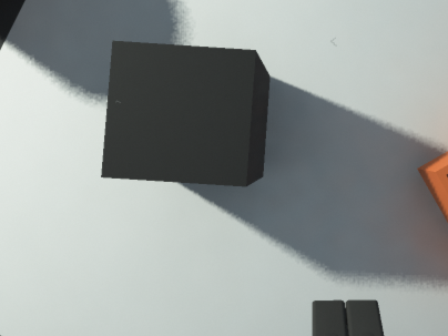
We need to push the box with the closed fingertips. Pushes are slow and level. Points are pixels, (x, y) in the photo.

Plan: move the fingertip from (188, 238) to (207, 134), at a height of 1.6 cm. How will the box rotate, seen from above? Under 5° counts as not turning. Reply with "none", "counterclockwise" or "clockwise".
none

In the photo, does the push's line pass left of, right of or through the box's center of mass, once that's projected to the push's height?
Through it

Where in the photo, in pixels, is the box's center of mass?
(198, 118)

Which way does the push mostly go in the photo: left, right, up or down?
up
